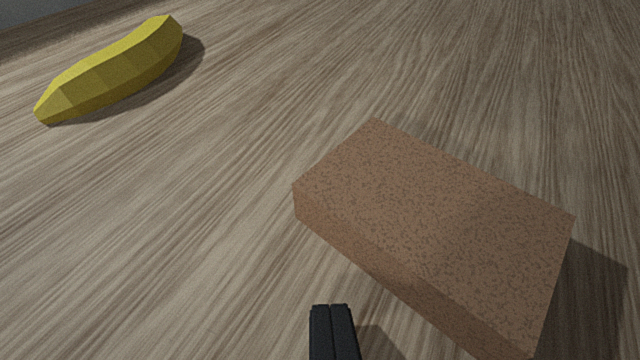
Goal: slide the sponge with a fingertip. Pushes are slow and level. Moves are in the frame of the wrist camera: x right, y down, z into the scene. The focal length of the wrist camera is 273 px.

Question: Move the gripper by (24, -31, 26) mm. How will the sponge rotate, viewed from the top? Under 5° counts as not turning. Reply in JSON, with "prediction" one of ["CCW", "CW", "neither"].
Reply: {"prediction": "CW"}

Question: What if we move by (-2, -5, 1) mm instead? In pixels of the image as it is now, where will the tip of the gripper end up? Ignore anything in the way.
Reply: (325, 302)

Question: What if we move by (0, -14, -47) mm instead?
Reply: (337, 359)
